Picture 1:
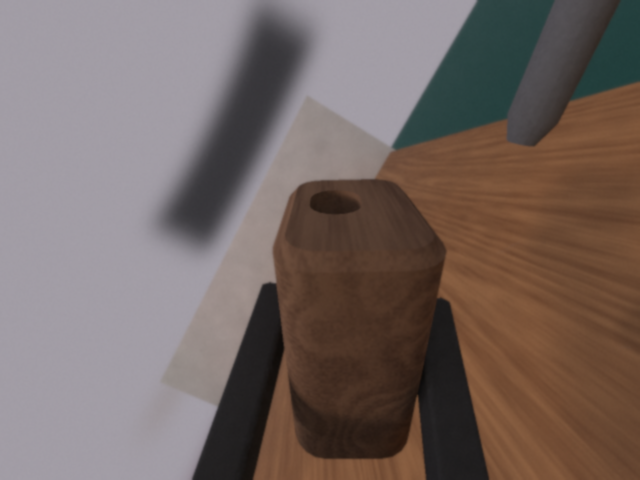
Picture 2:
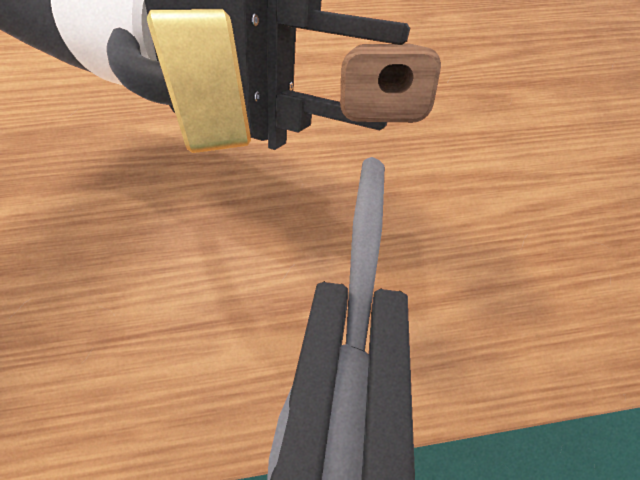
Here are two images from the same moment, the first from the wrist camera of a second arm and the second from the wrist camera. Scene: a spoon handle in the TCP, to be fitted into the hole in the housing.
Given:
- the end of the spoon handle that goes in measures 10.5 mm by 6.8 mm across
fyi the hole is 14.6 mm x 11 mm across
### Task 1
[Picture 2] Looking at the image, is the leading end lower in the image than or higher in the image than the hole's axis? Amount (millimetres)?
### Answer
31.9 mm lower

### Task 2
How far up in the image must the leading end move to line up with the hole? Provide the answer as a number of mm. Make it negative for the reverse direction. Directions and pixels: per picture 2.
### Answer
+31.9

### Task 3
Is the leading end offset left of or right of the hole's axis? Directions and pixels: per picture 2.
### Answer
left

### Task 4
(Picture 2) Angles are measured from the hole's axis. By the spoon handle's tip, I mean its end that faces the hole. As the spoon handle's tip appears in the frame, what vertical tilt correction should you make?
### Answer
Tip tilted down

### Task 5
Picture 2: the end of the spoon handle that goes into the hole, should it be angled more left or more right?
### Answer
left

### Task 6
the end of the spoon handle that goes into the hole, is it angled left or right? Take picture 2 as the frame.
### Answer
right

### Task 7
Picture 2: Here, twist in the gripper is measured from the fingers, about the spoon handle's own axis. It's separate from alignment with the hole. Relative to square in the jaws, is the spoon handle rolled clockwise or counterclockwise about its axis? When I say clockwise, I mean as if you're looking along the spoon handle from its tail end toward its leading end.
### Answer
clockwise

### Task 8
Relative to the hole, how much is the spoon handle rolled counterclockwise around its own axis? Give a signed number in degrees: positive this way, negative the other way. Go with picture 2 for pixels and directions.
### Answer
-24
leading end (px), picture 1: x=520, y=142
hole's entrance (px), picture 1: x=335, y=201
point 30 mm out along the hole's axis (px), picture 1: x=334, y=29
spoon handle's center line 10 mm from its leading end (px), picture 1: x=550, y=76
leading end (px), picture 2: x=373, y=162
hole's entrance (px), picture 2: x=395, y=79
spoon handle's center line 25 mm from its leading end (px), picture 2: x=370, y=193
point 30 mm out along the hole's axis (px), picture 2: x=401, y=90
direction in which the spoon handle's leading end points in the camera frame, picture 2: [0.17, -0.69, 0.71]
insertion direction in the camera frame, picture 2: [0.13, -0.58, 0.81]
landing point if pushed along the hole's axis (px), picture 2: x=373, y=153
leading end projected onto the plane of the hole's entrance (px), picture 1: x=501, y=208
